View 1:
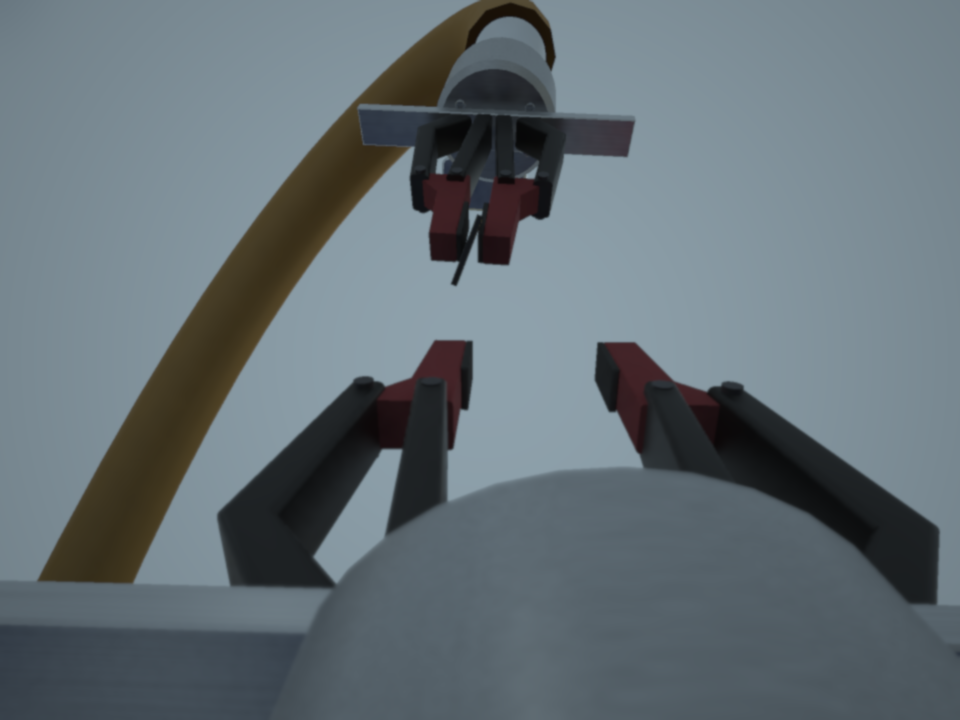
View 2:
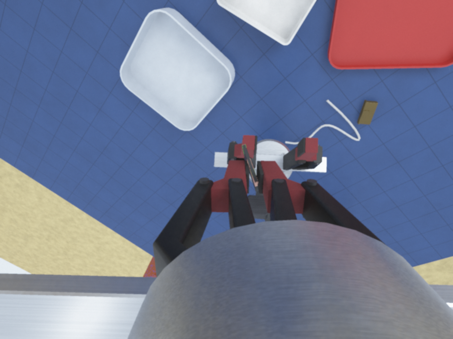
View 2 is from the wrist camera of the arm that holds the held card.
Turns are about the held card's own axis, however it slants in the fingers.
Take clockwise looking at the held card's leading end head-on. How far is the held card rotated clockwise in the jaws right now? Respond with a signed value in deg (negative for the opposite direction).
18
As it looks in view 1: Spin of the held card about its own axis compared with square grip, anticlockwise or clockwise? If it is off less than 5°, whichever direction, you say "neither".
clockwise
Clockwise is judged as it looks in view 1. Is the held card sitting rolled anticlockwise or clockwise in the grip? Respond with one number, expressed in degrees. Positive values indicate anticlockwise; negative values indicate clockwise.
-18
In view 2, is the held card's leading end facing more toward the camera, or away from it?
away
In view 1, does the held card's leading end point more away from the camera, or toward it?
toward
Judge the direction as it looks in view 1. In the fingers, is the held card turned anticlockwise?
no
